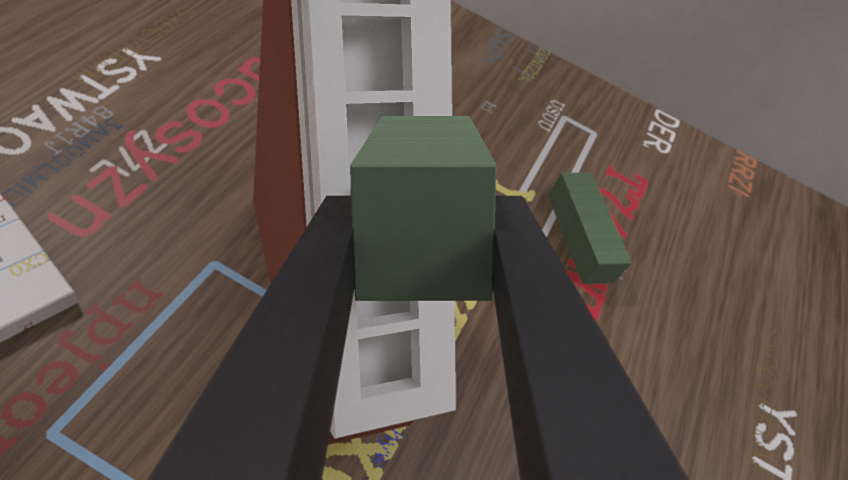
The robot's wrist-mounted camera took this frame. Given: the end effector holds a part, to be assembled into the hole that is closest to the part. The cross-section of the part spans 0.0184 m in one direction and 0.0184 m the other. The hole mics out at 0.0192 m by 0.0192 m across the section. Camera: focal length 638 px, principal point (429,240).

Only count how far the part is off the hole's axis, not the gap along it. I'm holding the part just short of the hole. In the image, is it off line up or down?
down
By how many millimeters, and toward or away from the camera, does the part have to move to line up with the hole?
3.3 mm away from the camera.
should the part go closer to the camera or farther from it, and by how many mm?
farther from the camera, 3.3 mm
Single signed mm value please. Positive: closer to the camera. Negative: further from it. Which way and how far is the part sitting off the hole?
3.3
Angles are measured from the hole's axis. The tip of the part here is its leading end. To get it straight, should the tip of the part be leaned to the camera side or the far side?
Lean it 22° to the camera side.
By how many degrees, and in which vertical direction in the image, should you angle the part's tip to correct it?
9° down
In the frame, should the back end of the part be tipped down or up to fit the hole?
up
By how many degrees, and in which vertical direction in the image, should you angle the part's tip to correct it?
9° down
